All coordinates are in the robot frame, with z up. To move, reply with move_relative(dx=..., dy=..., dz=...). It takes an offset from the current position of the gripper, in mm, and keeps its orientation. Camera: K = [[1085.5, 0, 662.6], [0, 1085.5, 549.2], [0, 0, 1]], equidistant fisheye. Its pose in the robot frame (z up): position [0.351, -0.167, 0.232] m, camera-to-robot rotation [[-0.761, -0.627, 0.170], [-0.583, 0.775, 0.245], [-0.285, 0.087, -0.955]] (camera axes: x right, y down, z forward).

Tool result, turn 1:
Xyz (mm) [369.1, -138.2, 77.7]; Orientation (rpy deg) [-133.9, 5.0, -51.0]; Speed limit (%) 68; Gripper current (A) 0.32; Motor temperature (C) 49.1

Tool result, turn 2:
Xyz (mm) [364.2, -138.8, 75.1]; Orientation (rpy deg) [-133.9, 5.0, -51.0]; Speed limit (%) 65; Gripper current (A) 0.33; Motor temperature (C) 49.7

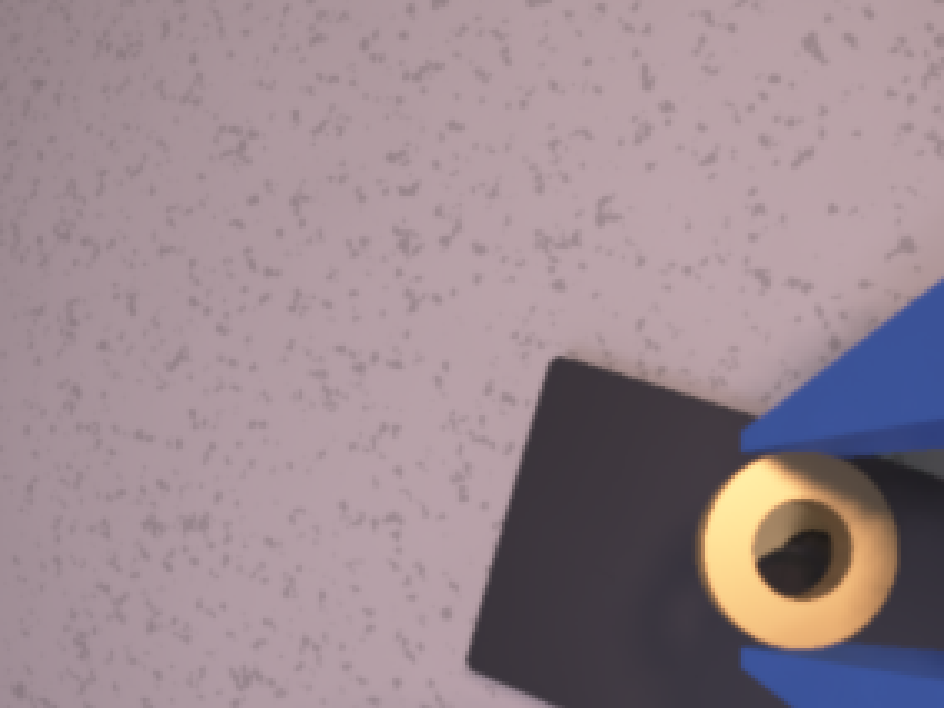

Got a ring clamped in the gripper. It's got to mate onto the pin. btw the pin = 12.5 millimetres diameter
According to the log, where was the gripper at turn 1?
[369.1, -138.2, 77.7]
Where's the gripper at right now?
[364.2, -138.8, 75.1]
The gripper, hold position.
move_relative(dx=0.0, dy=0.0, dz=0.0)
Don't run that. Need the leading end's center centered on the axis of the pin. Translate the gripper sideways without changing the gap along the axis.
move_relative(dx=-2.4, dy=7.4, dz=0.0)
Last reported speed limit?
65%
